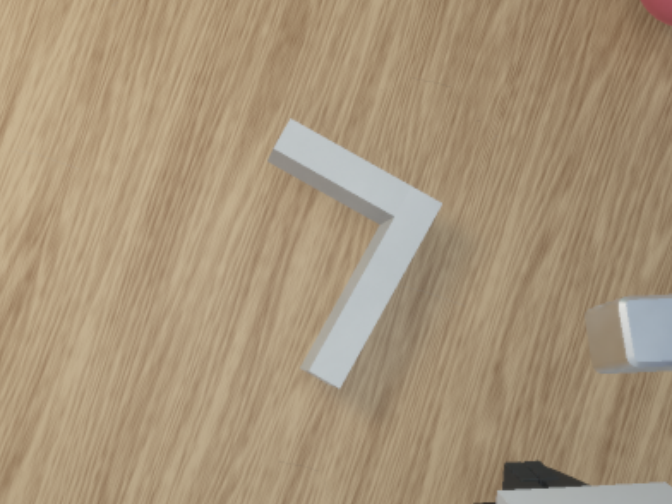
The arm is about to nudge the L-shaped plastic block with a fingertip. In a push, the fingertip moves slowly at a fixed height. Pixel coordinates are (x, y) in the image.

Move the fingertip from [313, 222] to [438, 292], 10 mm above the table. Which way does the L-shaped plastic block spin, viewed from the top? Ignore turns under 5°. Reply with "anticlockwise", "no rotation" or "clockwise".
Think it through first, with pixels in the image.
In the image, it goes mostly right.
The center of mass is at [356, 242].
The push's line passes through the center of mass.
Pushing right, through the center of mass, slides it with almost no turn.
Answer: no rotation
